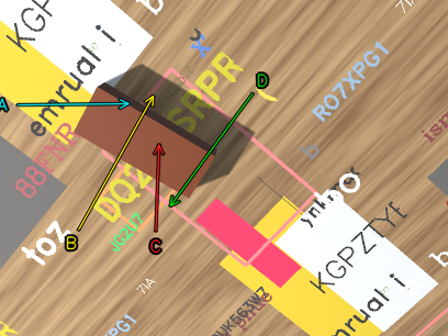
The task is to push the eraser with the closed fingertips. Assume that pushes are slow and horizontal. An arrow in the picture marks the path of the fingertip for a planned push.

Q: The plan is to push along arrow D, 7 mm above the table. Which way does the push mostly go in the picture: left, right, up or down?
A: down

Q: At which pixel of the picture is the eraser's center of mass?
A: [147, 140]

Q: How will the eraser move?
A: It slides, and turns clockwise by about 55° (seen from above).
